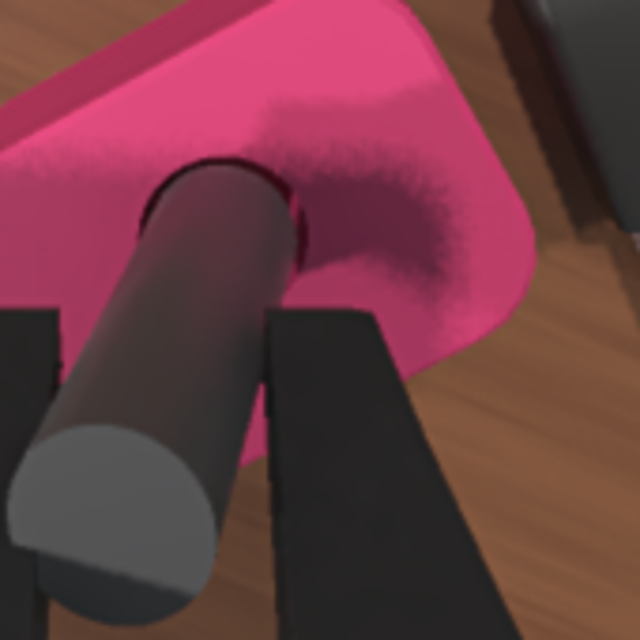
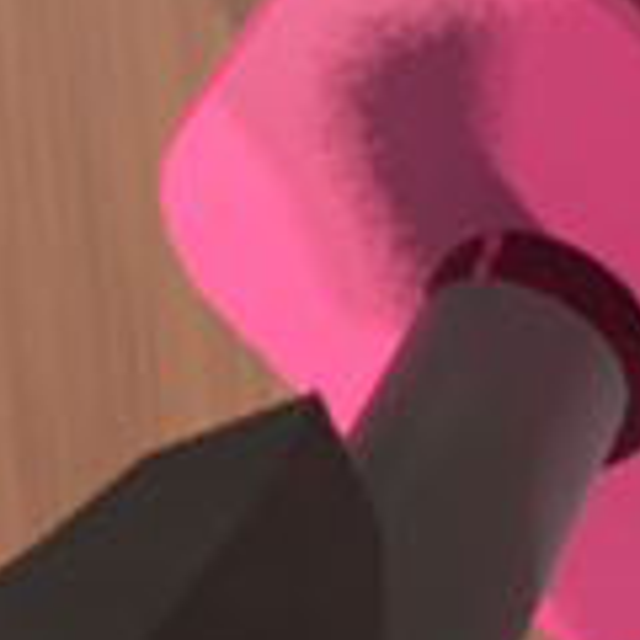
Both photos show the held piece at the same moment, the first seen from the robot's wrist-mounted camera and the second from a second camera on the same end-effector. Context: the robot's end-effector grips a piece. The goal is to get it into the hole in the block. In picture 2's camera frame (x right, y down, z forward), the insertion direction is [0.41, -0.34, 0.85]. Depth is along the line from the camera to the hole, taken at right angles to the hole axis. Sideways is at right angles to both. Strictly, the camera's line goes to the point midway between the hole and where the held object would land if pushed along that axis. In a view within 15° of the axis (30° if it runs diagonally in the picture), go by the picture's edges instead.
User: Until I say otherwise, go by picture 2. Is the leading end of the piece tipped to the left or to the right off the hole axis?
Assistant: Left
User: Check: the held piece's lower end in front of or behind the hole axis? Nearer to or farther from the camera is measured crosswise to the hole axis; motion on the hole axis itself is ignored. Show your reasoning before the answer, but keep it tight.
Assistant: Picture 2: leading end at (516, 368), hole at (542, 352)
Picture 1: leading end at (224, 235), hole at (223, 238)
Let g be the gap along the axis, d the offset away from picture 2's camera, and s the offset to the right in picture 2
s ≈ -0.5 mm
In picture 2 it looks 1.4 mm out along the axis: 0.67 g + 0.74 d = 1.4
In picture 1 it looks -0.2 mm out along the axis: 0.41 g - 0.81 d + 0.42 s = -0.2
Solving: g = 1.3 mm, d = 0.7 mm
Answer: Behind
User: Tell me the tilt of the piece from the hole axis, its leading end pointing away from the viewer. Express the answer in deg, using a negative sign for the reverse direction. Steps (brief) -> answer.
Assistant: If it were straight, the piece would be seen about 43° from end-on
It's seen about 50° from end-on
Its back end leans 50 - 43 = 7° away from the viewer, so its leading end points toward the viewer
Answer: -7
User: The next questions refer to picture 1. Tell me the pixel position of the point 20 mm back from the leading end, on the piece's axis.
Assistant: (172, 367)
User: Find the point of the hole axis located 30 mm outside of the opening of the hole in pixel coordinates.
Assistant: (246, 461)
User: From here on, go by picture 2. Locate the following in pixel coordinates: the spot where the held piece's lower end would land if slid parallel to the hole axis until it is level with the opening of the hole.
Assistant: (528, 354)
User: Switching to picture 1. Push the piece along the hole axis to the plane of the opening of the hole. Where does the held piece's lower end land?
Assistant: (223, 227)
